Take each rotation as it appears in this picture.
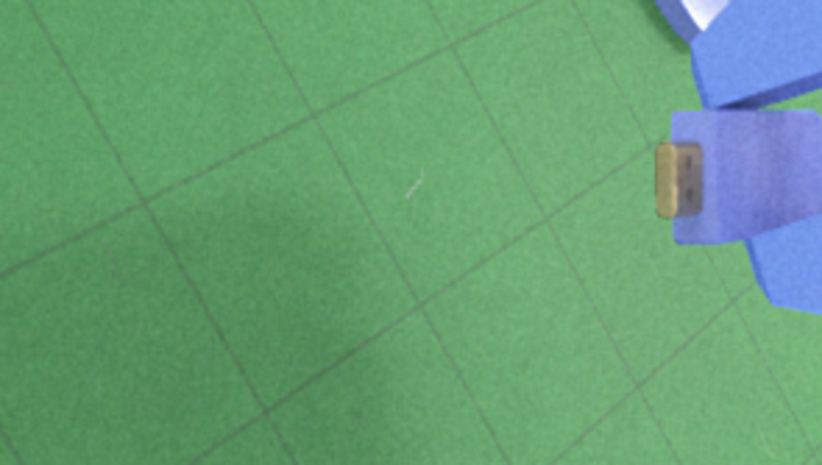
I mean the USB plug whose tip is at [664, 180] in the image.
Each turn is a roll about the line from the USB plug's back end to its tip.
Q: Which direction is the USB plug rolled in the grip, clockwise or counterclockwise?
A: Clockwise
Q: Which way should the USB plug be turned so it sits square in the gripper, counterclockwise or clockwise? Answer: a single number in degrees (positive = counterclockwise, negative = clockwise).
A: 18
